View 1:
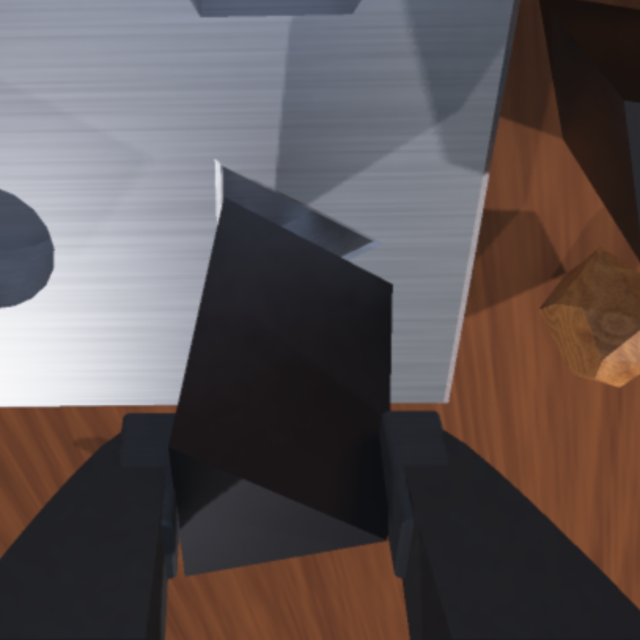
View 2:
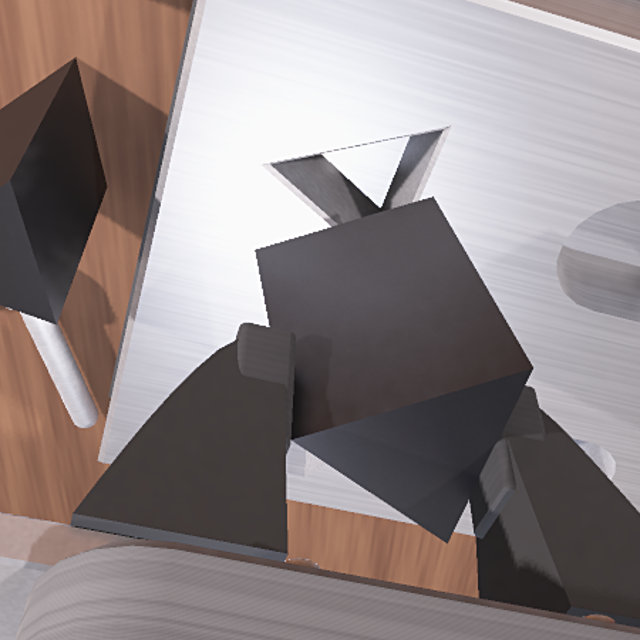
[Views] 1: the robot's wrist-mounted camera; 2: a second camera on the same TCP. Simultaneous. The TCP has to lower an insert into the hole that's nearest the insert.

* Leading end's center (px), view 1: (281, 275)
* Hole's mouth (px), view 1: (272, 245)
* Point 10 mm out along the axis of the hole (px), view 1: (274, 272)
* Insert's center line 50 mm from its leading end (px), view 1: (249, 501)
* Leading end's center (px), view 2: (355, 266)
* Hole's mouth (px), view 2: (365, 191)
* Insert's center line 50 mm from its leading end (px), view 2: (418, 435)
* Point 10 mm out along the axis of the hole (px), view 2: (367, 218)
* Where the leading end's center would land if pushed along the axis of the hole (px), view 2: (354, 211)
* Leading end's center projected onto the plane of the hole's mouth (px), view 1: (277, 222)
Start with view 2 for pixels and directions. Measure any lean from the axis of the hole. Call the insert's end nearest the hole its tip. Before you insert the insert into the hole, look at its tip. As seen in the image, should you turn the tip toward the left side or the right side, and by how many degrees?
The right side, 10 degrees
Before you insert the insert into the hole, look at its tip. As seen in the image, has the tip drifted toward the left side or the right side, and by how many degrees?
The left side, 10 degrees
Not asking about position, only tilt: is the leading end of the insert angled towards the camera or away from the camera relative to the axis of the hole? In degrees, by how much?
Away, 6°
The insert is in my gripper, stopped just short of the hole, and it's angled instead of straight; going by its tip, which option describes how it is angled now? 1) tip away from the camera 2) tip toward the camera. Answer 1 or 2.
1
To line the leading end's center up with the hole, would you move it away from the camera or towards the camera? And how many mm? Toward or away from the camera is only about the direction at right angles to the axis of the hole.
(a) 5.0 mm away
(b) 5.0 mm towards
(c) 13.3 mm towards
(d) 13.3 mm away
b
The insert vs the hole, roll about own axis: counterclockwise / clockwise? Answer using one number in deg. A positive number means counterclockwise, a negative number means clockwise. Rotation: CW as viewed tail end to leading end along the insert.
0
